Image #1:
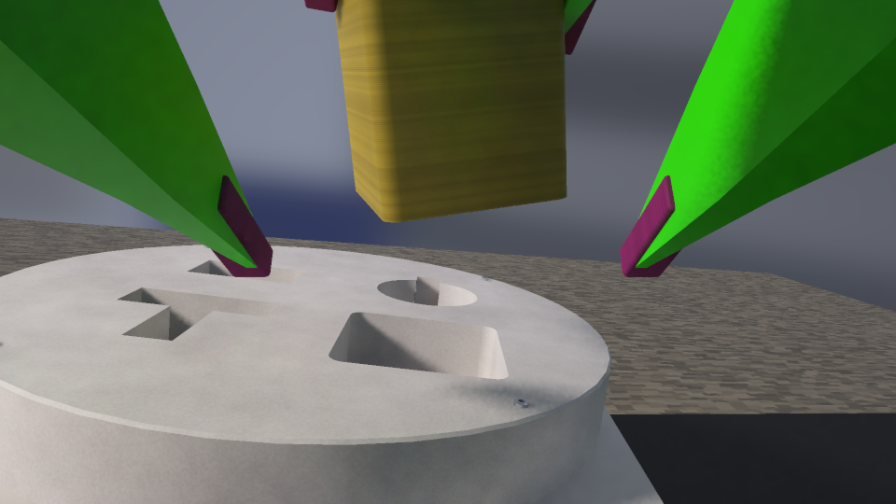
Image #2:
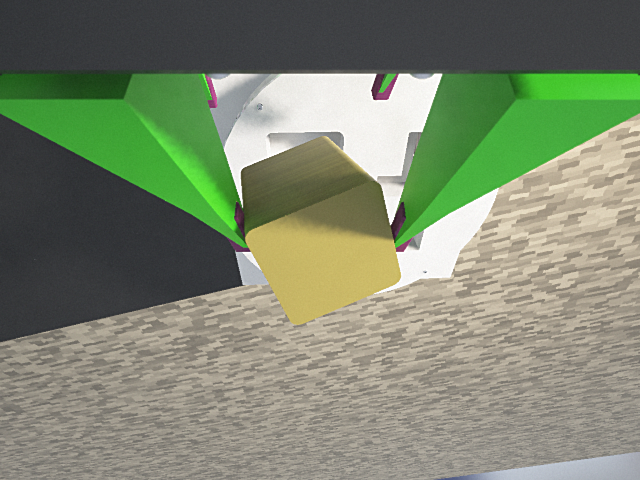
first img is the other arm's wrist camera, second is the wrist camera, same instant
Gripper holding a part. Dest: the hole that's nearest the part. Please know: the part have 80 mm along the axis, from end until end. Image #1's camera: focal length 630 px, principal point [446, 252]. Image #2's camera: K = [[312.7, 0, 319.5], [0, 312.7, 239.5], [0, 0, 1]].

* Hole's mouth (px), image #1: [421, 341]
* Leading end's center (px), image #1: [453, 192]
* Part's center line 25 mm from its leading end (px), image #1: [448, 118]
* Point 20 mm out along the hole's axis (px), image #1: [427, 289]
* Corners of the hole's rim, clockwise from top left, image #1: [352, 310], [495, 327], [510, 380], [325, 359]
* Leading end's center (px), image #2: [299, 193]
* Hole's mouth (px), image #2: [306, 168]
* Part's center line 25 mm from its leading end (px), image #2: [307, 209]
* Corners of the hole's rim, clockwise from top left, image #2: [264, 133], [344, 131], [341, 199], [272, 201]
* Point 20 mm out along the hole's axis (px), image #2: [306, 180]
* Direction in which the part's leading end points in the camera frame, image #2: [-0.24, -0.50, 0.83]
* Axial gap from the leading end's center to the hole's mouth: 57.6 mm
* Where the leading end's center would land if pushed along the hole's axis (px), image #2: [299, 156]
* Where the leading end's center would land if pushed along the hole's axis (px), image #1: [433, 352]

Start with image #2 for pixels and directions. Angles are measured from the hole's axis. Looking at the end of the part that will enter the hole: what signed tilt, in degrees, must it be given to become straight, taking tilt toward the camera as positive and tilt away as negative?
7.9°

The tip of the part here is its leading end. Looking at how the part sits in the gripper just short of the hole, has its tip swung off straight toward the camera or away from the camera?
Its tip has swung 7.9° away from the camera.

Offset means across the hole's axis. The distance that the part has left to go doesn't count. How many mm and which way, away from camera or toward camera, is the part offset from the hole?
10.5 mm toward the camera.

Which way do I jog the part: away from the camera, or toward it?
away

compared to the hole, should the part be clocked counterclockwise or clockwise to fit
clockwise

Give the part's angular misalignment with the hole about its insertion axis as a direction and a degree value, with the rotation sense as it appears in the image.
anticlockwise 17.0 deg

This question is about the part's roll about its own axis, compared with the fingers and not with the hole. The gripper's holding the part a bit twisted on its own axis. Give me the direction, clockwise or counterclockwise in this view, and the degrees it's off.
Counterclockwise, 18.1°

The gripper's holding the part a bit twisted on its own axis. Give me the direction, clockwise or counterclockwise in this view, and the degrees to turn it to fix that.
Clockwise, 18.1°

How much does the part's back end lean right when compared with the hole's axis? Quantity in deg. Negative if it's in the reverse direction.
10.7
